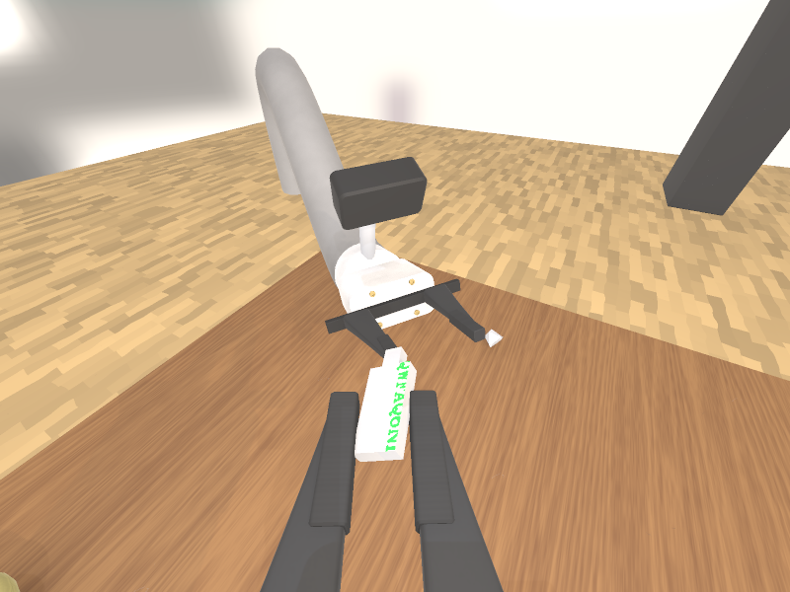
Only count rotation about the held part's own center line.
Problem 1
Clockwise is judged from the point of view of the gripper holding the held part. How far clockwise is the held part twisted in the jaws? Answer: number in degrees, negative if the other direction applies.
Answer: -27
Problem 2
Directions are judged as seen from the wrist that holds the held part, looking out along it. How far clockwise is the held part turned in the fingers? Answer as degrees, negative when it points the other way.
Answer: -27
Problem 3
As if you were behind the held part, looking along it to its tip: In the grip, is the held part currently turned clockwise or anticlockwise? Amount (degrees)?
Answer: 27° anticlockwise
